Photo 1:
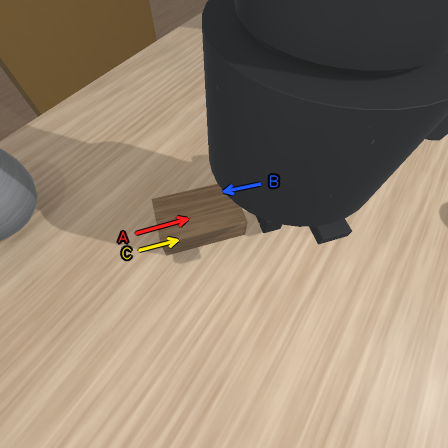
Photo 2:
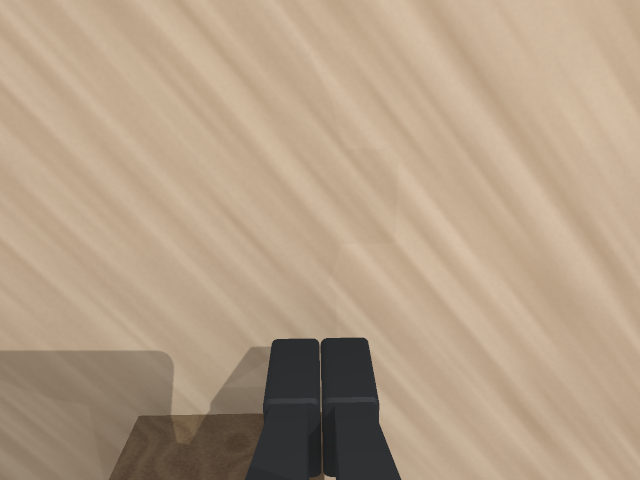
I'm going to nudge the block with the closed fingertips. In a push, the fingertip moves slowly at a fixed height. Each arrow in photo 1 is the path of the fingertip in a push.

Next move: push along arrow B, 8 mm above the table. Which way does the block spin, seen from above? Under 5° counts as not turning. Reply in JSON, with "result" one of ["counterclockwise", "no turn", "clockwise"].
{"result": "counterclockwise"}
